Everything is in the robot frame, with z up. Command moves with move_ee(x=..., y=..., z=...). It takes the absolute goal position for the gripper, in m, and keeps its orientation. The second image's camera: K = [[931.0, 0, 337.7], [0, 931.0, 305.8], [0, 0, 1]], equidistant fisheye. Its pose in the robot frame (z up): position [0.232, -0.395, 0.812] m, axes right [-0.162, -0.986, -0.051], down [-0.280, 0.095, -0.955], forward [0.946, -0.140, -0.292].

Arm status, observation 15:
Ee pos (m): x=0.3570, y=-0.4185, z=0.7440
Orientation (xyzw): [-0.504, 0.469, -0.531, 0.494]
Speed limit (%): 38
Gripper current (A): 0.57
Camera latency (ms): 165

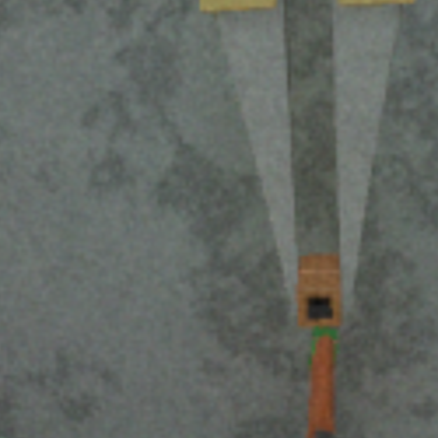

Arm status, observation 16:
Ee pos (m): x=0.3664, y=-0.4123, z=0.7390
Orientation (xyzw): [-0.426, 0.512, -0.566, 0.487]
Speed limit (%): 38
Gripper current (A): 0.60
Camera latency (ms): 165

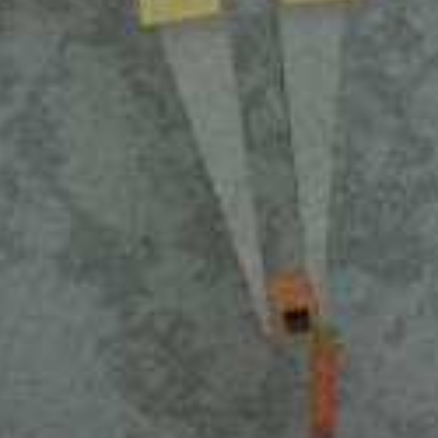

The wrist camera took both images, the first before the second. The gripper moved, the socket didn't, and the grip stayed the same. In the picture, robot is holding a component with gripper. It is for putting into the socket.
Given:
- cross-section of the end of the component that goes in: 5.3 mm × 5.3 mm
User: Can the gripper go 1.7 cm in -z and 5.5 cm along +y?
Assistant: move_ee(x=0.3664, y=-0.3573, z=0.7220)
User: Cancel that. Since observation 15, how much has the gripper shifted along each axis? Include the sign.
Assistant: x=0.0094, y=0.0062, z=-0.0050
